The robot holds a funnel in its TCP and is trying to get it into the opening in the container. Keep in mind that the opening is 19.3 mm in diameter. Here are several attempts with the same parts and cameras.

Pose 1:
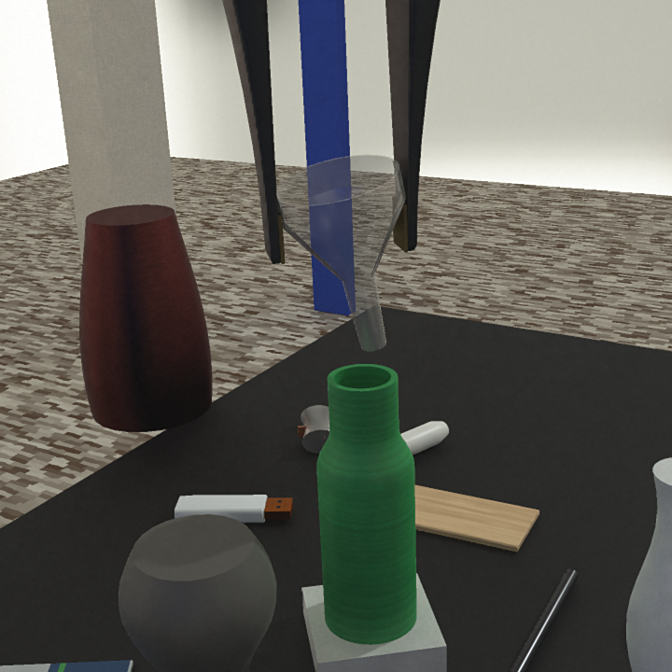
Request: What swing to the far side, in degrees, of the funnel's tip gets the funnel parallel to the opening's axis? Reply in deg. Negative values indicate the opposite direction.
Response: -8
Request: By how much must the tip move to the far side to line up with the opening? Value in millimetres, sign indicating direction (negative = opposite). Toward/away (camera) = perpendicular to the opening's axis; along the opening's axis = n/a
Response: -7
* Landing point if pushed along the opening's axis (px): (374, 369)
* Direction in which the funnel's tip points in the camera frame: [0.21, 0.86, 0.47]

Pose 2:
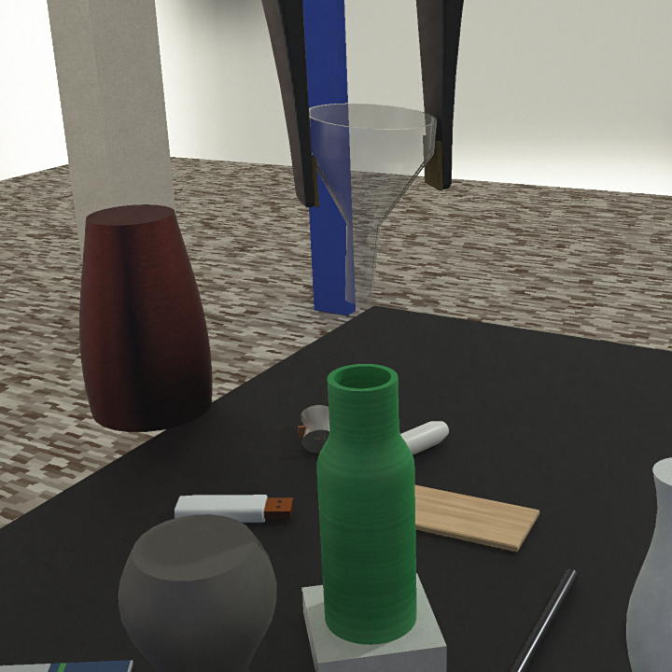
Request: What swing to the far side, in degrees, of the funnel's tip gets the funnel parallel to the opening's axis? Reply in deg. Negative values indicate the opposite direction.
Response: -3
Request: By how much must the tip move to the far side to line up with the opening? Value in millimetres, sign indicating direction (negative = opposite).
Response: -2
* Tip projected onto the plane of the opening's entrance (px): (361, 374)
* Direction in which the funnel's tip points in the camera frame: [-0.05, 0.92, 0.39]

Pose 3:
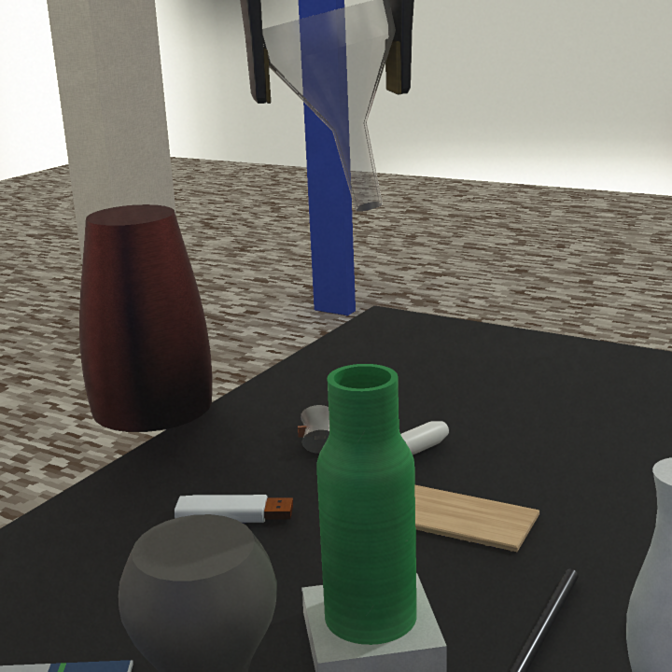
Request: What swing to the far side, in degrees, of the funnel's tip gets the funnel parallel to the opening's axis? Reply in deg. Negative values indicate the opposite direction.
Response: 2
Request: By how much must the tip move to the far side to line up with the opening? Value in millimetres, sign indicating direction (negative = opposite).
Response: -1
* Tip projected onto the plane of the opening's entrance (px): (374, 375)
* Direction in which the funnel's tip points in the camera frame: [0.24, 0.92, 0.30]

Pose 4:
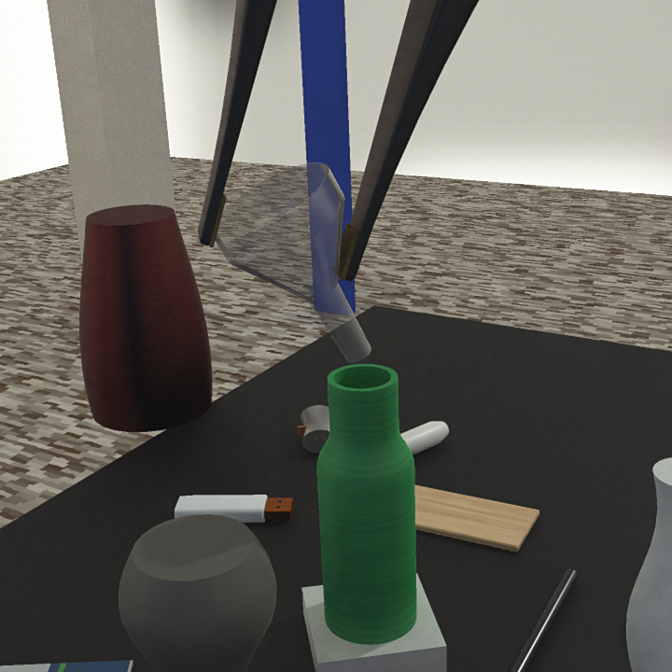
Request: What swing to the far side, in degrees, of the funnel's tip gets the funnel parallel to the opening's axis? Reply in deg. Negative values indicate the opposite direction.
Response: -9
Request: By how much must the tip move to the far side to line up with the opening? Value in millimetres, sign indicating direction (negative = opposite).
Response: 8
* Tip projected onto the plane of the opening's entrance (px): (360, 386)
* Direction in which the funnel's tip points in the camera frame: [0.46, 0.77, 0.44]

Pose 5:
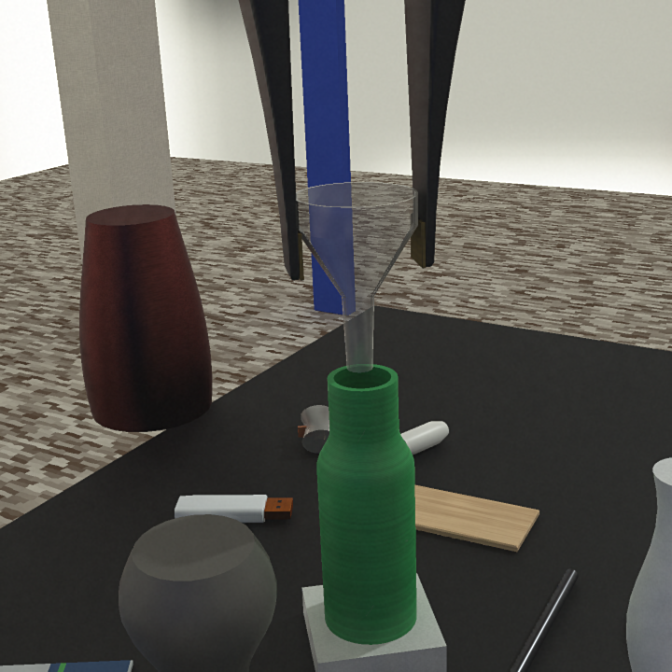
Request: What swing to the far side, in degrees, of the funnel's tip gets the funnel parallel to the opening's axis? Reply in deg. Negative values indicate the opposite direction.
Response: 1
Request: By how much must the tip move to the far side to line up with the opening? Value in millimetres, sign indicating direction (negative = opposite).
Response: -7
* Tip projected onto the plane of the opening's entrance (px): (359, 369)
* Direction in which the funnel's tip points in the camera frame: [0.03, 0.94, 0.33]

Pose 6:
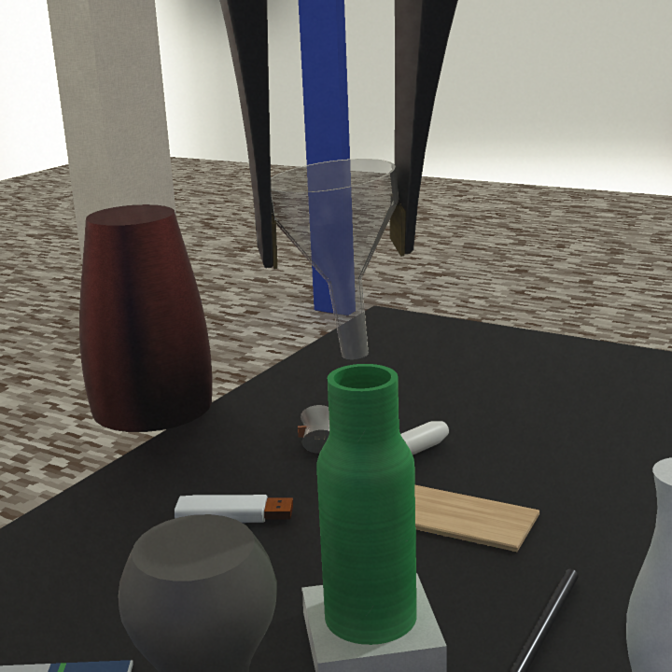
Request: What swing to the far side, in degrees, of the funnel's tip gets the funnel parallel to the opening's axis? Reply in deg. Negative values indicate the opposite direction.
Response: -1
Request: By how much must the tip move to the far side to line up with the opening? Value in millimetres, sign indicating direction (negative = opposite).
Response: 4
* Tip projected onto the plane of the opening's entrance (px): (356, 382)
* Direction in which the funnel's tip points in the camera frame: [0.14, 0.92, 0.37]

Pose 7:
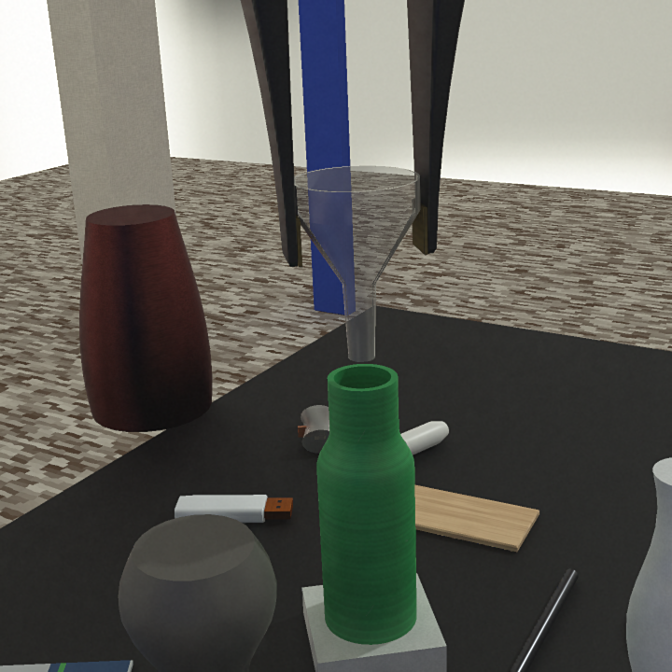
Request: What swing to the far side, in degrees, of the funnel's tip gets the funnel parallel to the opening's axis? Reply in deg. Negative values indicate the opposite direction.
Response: 0
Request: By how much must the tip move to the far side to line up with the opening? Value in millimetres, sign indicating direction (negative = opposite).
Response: 0
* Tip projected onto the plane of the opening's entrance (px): (362, 377)
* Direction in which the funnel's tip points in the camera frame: [0.04, 0.94, 0.35]

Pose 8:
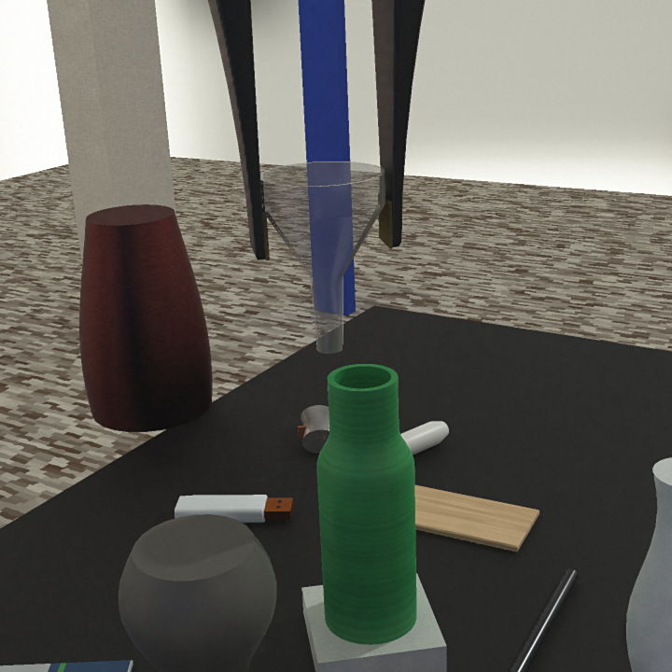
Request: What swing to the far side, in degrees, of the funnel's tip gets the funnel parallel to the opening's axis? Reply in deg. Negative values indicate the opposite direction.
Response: 0
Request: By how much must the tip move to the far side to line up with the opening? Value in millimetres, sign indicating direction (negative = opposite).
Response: -7
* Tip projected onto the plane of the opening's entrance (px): (330, 370)
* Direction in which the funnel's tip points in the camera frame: [0.04, 0.94, 0.35]
